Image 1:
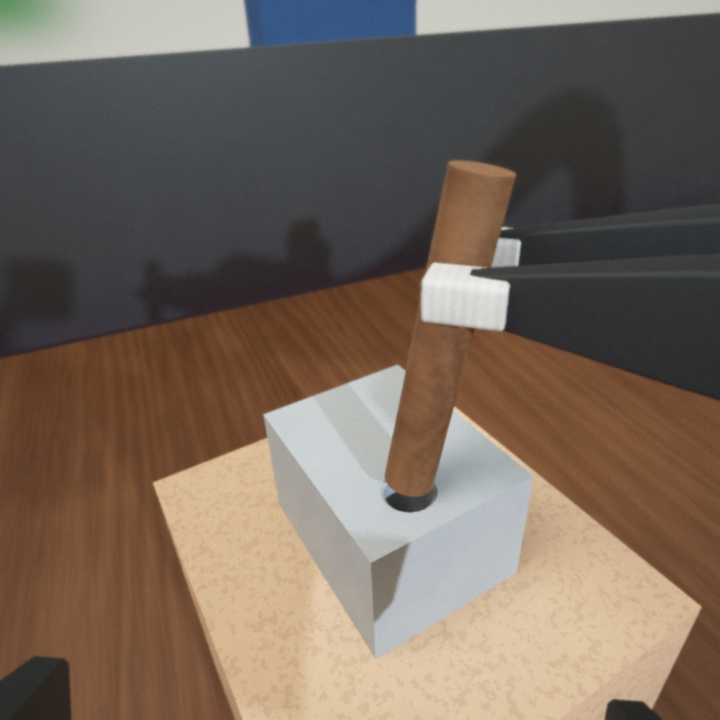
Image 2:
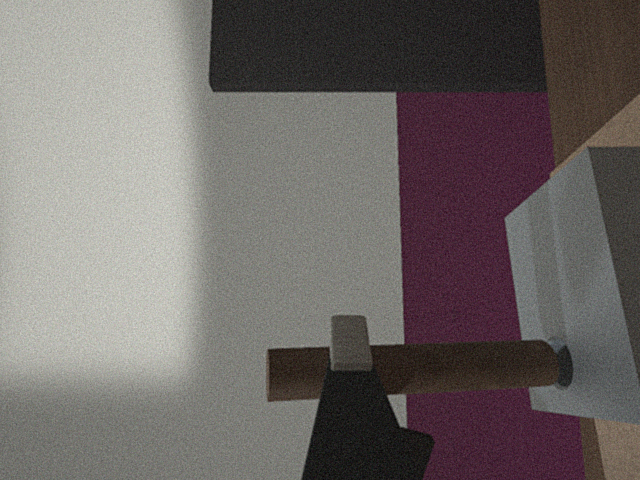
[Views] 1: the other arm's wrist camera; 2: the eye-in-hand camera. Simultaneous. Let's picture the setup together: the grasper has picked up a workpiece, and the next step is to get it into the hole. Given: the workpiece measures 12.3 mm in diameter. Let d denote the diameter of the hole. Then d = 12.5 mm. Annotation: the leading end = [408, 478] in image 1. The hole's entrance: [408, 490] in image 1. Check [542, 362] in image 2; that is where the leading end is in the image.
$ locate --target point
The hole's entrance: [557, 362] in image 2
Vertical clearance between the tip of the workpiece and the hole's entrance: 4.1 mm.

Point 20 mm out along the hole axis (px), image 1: [409, 429]
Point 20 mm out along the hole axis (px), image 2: [484, 362]
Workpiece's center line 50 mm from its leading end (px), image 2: [365, 370]
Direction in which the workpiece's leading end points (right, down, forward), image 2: [0.98, 0.01, 0.18]
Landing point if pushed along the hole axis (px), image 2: [557, 362]
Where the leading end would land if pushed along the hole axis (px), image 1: [408, 490]
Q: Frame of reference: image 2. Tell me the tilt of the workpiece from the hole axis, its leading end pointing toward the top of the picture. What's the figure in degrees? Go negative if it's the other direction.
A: 2.2
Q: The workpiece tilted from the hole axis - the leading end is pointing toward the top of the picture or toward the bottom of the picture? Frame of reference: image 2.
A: Up
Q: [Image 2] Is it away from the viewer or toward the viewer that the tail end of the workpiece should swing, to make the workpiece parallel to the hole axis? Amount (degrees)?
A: Away, 10.4°
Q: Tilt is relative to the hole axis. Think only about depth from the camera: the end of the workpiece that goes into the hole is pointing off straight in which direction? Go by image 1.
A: Toward the camera
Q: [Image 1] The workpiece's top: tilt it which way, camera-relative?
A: Toward the camera.
